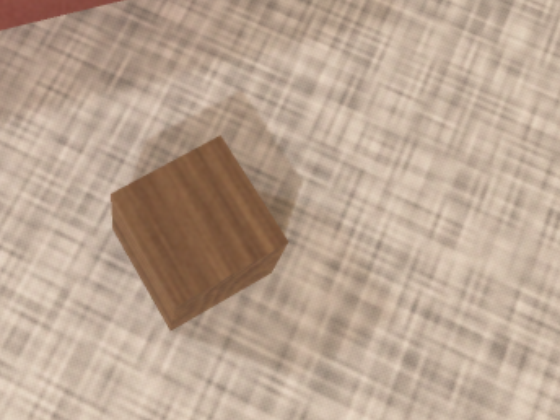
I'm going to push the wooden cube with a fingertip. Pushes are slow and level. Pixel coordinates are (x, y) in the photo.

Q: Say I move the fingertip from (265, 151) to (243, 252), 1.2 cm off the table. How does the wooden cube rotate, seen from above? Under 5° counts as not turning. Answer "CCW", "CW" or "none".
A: CW
